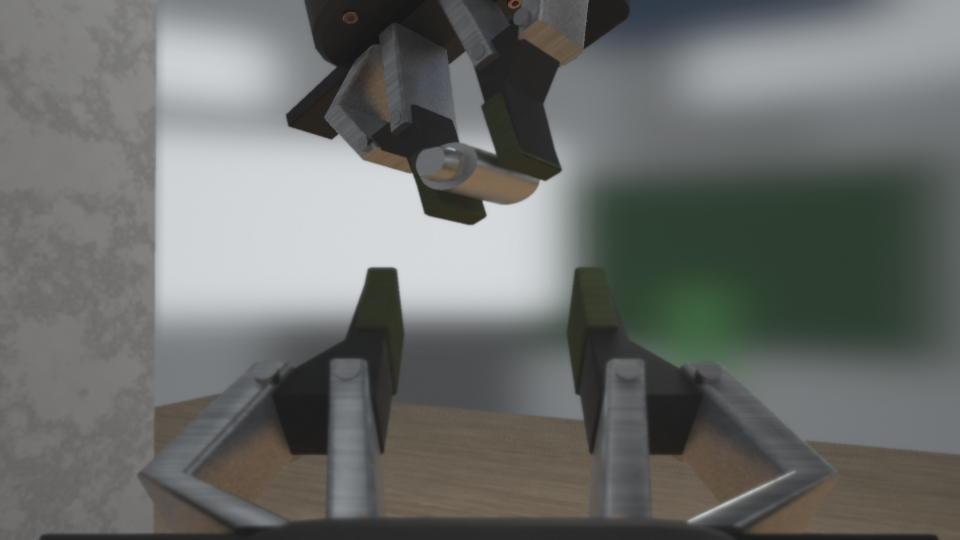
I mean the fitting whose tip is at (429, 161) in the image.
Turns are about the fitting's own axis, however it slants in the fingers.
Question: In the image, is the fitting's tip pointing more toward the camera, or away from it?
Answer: Toward
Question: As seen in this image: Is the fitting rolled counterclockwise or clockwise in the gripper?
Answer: Clockwise
